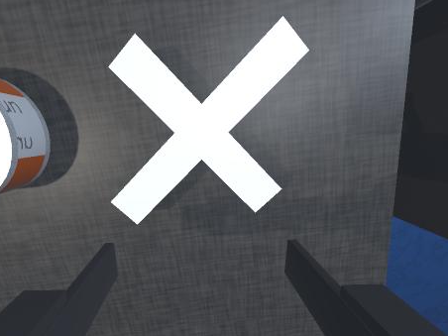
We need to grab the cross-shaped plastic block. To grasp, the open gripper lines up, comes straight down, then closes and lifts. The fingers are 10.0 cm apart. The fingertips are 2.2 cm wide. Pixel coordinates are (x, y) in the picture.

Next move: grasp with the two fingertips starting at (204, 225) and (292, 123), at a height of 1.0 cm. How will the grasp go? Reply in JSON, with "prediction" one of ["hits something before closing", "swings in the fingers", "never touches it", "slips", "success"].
{"prediction": "success"}
